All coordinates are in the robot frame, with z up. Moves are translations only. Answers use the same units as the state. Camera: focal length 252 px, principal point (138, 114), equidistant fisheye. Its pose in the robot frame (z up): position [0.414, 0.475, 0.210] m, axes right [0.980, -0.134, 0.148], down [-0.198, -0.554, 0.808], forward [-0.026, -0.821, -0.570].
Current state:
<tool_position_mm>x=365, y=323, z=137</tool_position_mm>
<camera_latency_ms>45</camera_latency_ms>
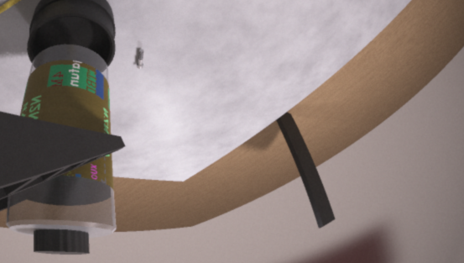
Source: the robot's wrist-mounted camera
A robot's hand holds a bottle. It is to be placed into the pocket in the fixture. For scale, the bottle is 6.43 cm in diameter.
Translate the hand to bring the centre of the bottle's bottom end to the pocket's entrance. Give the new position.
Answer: x=368, y=331, z=120

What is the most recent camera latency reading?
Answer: 45 ms

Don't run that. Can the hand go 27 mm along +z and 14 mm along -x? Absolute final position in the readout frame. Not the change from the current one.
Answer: x=351, y=323, z=164
